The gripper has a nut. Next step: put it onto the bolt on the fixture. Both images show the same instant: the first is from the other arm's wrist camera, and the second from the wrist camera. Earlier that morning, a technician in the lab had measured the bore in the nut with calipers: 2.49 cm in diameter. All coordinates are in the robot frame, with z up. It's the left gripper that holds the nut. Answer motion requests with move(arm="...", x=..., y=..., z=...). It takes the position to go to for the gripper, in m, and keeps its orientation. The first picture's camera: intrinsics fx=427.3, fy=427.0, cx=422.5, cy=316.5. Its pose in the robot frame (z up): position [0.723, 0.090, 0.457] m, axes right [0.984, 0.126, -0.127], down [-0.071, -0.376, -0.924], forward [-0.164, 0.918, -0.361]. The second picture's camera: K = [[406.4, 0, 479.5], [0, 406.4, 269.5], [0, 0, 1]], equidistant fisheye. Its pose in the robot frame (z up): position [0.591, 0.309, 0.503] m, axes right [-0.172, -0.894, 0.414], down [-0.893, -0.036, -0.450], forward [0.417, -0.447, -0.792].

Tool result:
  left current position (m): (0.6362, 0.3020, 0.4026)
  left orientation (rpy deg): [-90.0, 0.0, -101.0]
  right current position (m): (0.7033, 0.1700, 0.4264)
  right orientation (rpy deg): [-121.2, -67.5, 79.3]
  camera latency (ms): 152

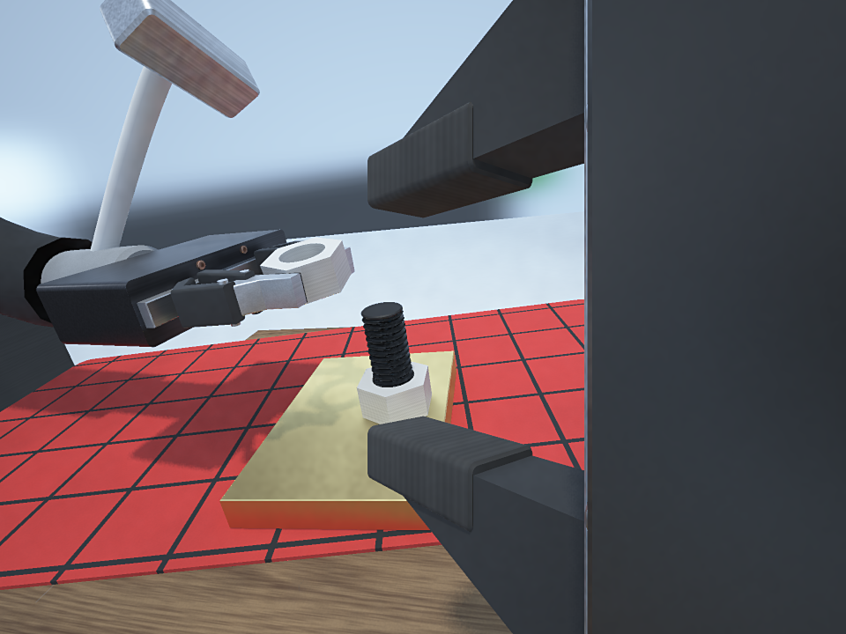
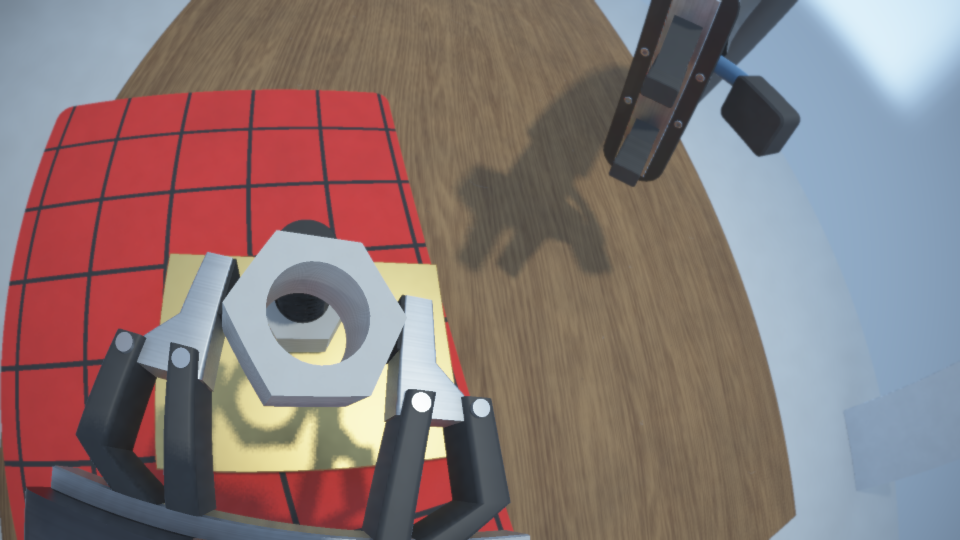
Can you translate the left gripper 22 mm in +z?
move(arm="left", x=0.6362, y=0.3020, z=0.4246)
